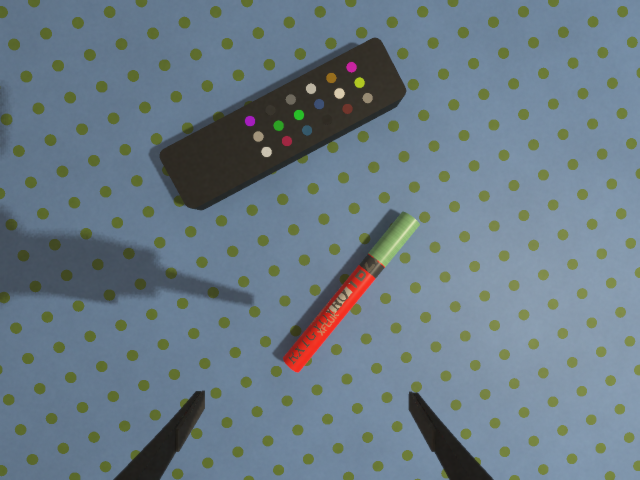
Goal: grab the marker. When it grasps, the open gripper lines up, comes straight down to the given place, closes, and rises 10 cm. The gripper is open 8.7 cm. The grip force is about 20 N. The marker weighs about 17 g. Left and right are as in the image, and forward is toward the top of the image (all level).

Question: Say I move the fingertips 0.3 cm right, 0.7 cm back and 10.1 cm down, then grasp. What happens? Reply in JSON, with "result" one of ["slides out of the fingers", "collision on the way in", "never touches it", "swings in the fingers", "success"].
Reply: {"result": "slides out of the fingers"}
